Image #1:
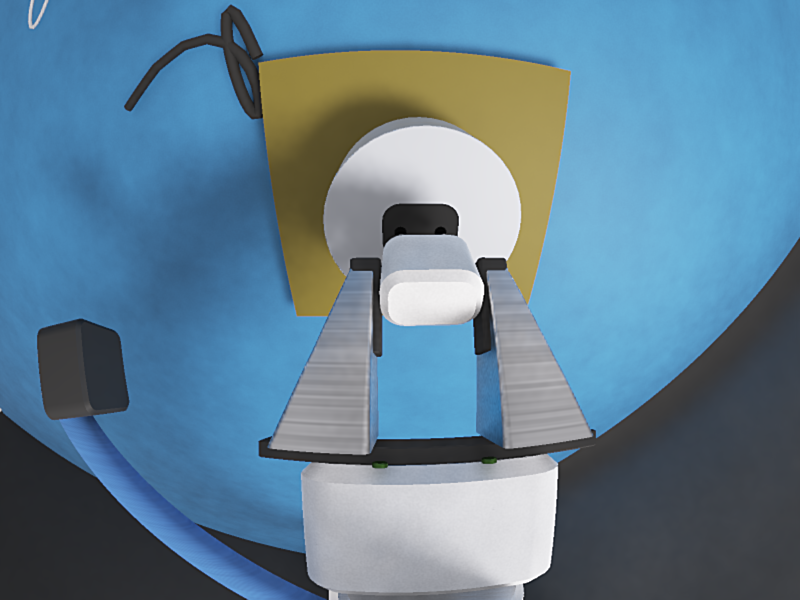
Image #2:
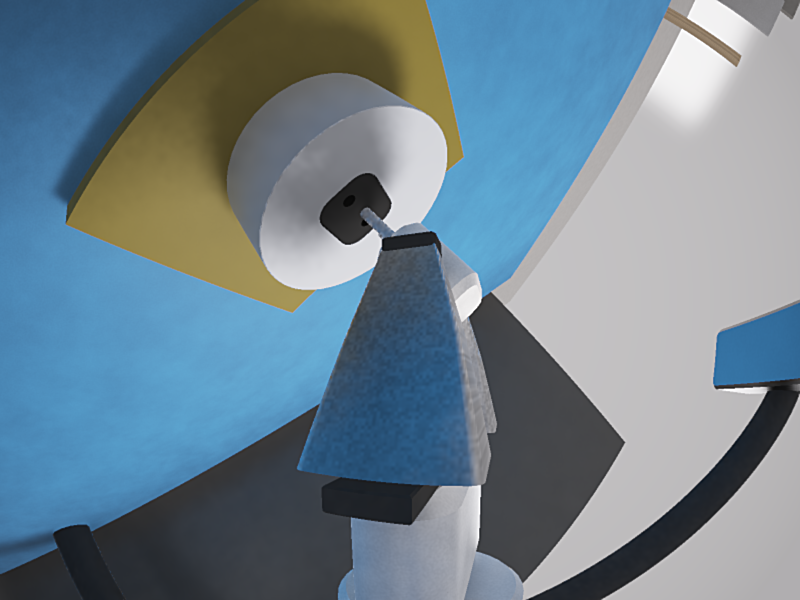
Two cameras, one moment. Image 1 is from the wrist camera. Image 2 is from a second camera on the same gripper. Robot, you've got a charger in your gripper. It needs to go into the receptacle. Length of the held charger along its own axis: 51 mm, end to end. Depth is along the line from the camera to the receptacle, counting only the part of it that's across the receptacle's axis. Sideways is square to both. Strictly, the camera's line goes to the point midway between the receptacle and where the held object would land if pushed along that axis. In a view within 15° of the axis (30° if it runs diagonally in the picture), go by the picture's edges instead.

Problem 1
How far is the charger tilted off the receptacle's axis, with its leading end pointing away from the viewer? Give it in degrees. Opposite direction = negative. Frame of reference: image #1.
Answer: +2
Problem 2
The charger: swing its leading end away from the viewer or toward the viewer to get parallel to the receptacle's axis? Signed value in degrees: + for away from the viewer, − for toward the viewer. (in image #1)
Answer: -2
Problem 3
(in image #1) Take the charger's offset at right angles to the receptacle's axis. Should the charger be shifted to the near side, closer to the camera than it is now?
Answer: No
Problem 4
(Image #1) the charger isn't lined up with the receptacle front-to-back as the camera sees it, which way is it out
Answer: forward, toward the camera
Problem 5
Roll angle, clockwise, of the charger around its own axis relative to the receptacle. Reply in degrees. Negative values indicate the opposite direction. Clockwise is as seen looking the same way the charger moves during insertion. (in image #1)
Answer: -1
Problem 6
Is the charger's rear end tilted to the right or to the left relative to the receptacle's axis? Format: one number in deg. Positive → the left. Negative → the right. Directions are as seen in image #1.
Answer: +1
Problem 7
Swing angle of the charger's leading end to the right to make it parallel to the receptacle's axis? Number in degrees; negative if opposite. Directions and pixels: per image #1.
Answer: -1
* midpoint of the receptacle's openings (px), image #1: (420, 232)
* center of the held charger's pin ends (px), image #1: (422, 237)
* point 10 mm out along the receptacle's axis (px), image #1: (422, 241)
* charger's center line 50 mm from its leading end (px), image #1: (432, 302)
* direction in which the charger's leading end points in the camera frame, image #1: [-0.01, -0.57, 0.82]
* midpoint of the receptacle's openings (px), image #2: (358, 211)
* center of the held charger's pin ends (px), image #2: (373, 222)
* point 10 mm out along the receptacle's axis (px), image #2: (372, 226)
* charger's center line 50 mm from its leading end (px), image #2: (460, 307)
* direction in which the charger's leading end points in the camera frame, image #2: [-0.63, -0.68, 0.38]
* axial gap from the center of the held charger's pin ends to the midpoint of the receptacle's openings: 9.1 mm
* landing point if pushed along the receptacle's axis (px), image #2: (360, 209)
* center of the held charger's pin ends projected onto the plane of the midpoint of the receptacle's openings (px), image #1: (420, 229)
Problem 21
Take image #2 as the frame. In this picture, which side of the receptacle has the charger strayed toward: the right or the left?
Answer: It has strayed toward the right.
